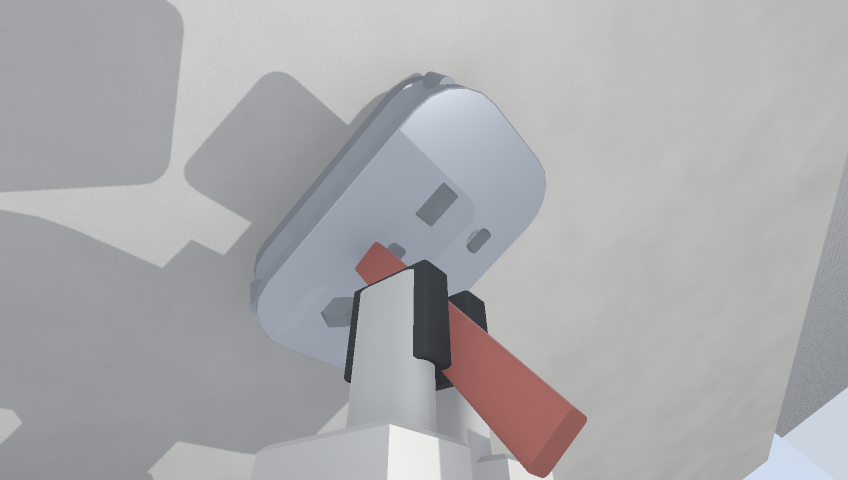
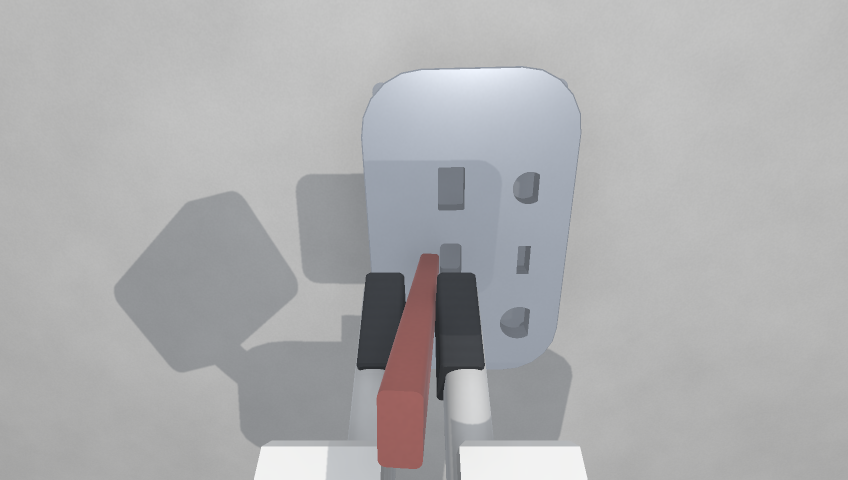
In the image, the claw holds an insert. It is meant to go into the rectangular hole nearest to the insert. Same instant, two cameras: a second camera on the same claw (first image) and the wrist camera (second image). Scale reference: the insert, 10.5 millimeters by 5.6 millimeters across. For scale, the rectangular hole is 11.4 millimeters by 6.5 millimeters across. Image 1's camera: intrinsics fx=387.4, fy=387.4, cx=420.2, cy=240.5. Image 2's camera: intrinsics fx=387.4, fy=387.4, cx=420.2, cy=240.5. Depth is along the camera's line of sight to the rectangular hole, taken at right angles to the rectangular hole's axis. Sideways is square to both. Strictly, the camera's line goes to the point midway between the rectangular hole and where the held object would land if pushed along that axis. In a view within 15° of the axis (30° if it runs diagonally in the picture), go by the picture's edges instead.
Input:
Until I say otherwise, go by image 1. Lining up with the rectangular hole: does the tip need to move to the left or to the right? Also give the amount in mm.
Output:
4.3 mm right

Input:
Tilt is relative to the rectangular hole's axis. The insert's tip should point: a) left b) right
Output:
b

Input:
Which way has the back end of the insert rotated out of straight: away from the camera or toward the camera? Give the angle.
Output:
Toward the camera, 5.9°

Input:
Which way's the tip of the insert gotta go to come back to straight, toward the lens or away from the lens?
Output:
Toward

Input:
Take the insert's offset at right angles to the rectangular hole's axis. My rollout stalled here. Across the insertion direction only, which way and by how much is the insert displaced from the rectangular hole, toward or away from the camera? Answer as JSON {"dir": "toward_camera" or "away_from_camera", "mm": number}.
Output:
{"dir": "toward_camera", "mm": 5.3}

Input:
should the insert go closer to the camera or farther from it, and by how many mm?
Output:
farther from the camera, 5.3 mm
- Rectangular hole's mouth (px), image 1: [388, 260]
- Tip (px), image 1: [371, 259]
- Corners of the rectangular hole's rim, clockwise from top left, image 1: [393, 241], [407, 251], [383, 278], [368, 268]
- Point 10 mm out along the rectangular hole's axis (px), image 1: [399, 277]
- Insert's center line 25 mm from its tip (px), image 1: [409, 296]
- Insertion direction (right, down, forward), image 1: [-0.37, -0.47, 0.80]
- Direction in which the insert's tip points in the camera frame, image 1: [-0.46, -0.31, 0.83]
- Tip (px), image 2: [429, 270]
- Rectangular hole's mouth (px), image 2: [450, 260]
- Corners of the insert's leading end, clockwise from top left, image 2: [420, 253], [439, 253], [438, 287], [420, 286]
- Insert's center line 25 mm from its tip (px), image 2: [424, 298]
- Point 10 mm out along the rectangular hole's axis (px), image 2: [452, 275]
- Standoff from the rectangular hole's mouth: 3.1 mm
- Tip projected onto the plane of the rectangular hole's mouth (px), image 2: [429, 266]
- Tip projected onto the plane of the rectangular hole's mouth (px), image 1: [369, 254]

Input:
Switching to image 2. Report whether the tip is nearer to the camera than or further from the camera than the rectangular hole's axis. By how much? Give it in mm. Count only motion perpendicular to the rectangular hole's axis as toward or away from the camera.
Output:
1.7 mm further
